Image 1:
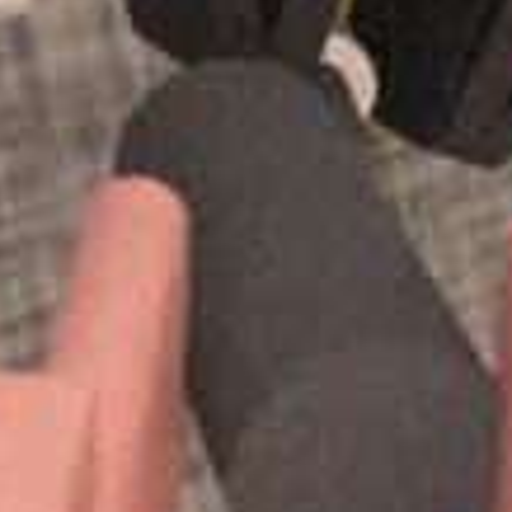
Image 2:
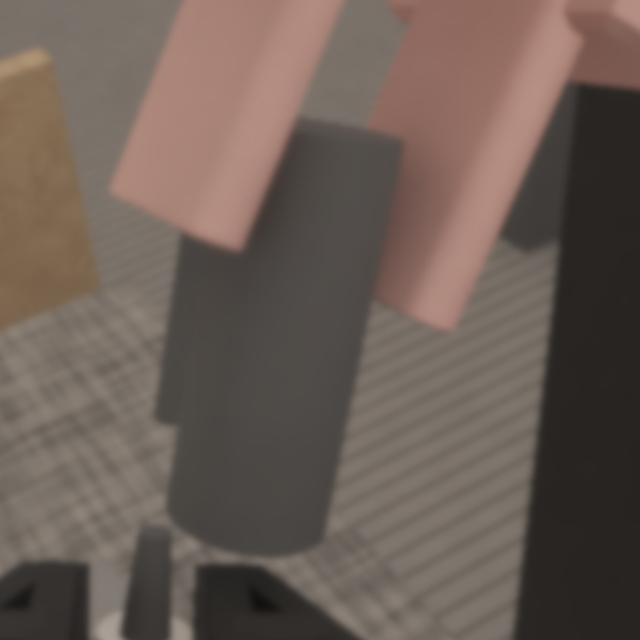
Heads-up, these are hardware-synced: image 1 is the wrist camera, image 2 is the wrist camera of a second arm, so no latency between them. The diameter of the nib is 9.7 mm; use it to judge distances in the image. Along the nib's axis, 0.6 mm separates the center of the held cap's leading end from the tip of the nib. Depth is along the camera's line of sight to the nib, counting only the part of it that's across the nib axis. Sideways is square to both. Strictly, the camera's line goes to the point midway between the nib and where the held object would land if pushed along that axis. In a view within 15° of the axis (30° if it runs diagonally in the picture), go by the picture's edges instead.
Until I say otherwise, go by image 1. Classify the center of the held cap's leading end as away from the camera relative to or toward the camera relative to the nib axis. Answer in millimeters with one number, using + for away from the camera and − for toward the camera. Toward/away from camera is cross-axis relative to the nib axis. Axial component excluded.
-4.6

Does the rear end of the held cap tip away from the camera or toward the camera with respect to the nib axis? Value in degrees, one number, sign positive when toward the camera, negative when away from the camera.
3

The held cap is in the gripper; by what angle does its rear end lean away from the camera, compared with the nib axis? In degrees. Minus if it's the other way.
-3

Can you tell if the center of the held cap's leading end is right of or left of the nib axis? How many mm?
Left, 7.1 mm

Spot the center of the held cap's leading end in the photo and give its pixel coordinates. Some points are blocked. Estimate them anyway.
[230, 166]

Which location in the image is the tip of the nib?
[357, 161]

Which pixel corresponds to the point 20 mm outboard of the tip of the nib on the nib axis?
[460, 321]

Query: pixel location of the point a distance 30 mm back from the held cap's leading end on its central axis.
[349, 418]

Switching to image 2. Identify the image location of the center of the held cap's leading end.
[244, 519]

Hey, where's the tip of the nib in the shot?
[154, 531]

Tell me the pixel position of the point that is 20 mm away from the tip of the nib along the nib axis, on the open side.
[175, 310]

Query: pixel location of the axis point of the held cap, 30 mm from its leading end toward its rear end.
[303, 190]

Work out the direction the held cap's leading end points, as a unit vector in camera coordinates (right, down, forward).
[-0.15, 0.95, 0.28]

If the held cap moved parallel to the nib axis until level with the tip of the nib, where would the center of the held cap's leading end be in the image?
[244, 525]

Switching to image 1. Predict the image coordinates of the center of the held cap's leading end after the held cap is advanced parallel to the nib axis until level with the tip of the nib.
[228, 162]
